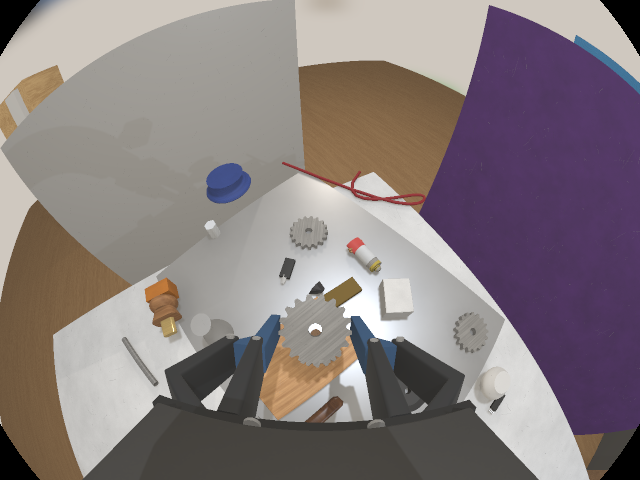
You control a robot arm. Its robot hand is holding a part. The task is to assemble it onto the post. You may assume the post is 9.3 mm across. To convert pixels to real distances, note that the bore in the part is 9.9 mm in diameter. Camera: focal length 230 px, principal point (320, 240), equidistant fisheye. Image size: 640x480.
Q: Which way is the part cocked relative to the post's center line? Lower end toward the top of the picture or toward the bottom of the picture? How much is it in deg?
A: 17.0 deg up
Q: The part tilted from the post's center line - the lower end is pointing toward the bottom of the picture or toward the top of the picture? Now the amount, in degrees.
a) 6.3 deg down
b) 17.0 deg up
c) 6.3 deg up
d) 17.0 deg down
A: b
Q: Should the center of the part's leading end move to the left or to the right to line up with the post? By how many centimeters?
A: 0.0 cm
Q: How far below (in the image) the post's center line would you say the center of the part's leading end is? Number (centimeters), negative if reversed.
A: 0.0
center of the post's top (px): (315, 334)
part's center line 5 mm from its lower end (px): (315, 330)
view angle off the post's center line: 10.5 deg
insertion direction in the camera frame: [0.01, 0.56, 0.83]
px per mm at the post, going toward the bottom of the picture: 1.2
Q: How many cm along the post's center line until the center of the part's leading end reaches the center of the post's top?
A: Hard to tell when looking along the axis: probably 0.8 to 2.9 cm. A look from the side would help.
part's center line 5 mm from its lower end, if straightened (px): (315, 328)
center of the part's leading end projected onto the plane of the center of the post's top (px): (315, 334)
